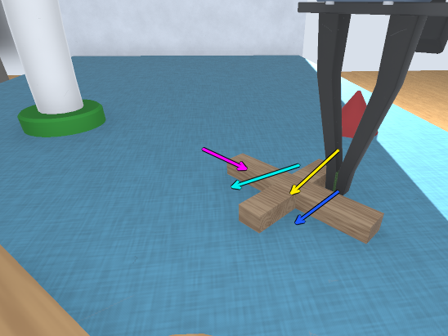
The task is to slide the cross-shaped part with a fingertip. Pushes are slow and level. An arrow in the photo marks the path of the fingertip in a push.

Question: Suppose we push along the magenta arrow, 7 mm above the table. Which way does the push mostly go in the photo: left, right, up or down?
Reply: right

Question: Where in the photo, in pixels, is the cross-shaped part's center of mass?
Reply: (293, 190)

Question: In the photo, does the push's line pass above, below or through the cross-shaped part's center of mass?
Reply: Through it

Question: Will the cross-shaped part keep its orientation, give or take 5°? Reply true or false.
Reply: true
